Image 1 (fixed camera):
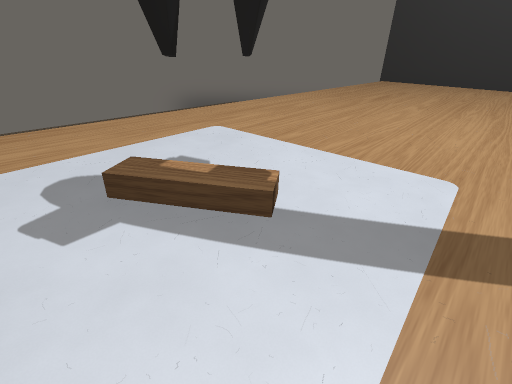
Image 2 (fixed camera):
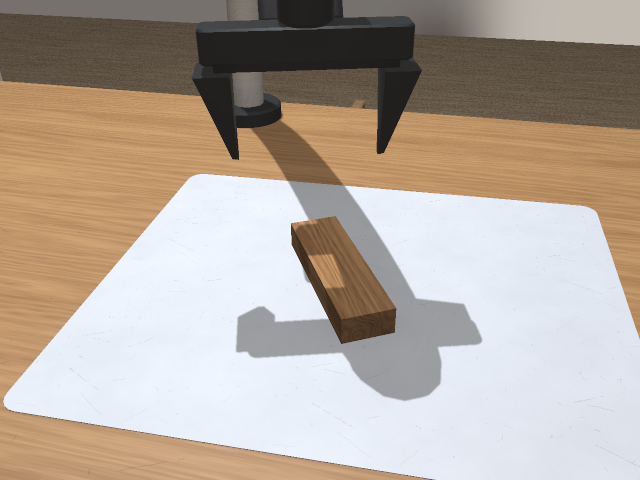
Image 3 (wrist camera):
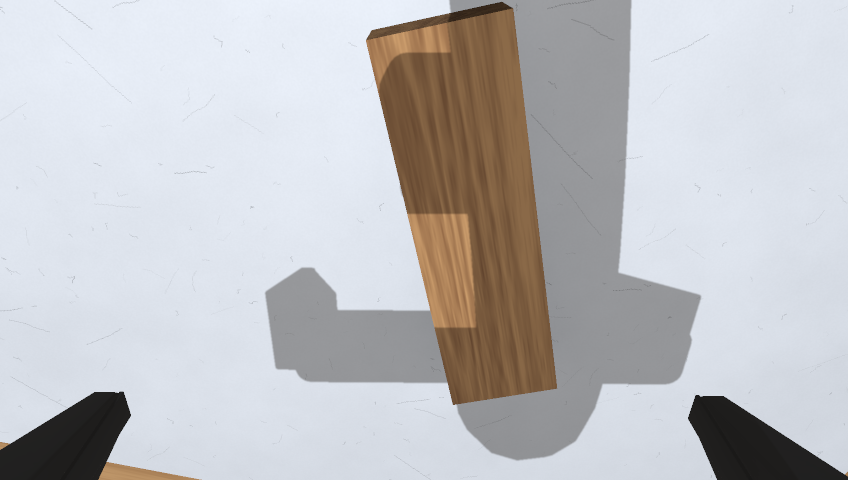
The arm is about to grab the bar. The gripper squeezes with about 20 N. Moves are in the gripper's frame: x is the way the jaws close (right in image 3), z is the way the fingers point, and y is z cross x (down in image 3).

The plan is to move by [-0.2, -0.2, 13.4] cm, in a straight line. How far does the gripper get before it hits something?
About 11.6 cm

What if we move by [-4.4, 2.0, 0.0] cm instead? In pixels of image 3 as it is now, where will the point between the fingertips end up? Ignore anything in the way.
[199, 474]

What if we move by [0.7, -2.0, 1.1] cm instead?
[451, 286]

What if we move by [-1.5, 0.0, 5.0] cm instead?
[359, 269]

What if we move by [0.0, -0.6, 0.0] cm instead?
[412, 379]

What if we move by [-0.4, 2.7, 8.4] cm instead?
[402, 285]
